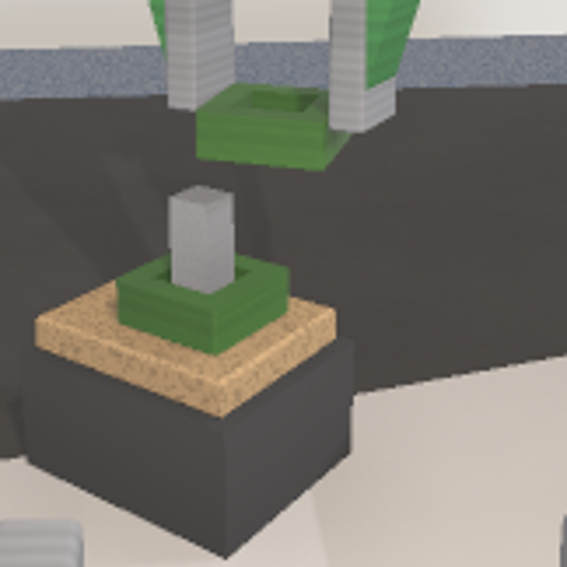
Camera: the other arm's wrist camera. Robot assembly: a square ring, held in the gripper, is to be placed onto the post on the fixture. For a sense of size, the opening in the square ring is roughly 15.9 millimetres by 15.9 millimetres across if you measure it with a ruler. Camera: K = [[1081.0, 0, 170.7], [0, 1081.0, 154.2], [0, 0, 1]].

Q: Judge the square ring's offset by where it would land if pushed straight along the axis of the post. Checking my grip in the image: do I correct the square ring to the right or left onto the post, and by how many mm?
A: Left, 16 mm
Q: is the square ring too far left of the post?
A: no
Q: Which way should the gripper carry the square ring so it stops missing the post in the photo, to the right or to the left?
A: It should carry it to the left.
